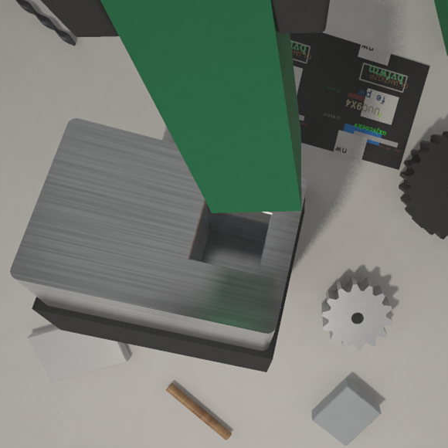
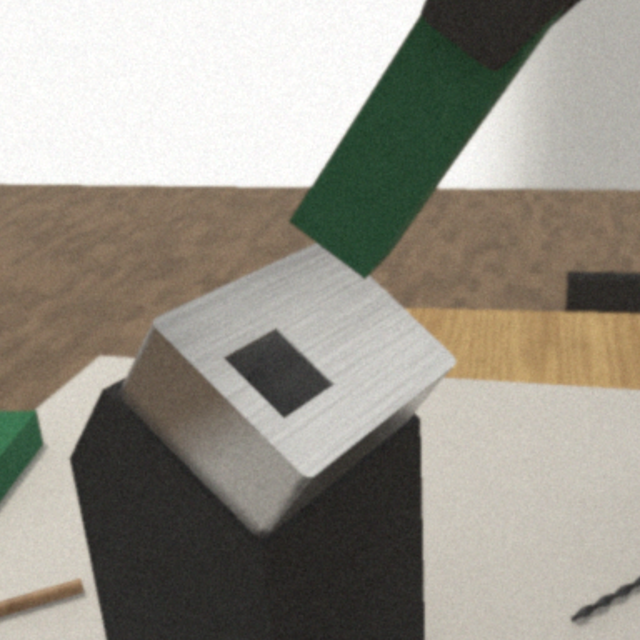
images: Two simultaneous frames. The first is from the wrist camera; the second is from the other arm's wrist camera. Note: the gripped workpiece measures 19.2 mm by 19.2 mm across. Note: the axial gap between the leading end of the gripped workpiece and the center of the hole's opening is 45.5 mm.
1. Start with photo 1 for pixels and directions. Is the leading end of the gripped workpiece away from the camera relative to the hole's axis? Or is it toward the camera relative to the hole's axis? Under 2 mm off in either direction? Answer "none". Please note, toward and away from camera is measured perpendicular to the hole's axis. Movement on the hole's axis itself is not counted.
toward
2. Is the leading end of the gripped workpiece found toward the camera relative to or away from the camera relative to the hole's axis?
toward
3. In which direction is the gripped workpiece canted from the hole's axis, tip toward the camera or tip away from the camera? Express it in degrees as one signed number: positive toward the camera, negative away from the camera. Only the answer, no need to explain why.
0
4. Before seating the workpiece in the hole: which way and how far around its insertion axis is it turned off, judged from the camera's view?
counterclockwise 12°
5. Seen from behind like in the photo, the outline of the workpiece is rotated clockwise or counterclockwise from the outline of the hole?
counterclockwise
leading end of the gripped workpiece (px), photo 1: (257, 172)
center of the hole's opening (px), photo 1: (231, 235)
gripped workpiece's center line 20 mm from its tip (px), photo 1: (241, 115)
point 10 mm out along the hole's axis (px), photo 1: (231, 221)
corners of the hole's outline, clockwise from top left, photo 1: (206, 197), (271, 214), (257, 273), (189, 258)
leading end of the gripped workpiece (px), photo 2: (341, 238)
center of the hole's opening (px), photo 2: (280, 371)
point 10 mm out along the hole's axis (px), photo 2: (297, 345)
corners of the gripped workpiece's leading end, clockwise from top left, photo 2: (288, 221), (319, 201), (390, 254), (364, 279)
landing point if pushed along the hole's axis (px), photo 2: (256, 373)
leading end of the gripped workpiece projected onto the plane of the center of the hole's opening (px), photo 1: (249, 248)
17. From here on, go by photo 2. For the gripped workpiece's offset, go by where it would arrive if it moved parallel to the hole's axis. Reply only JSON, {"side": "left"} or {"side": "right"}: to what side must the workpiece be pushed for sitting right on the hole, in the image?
{"side": "right"}
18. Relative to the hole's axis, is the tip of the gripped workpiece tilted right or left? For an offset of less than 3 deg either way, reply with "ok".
ok
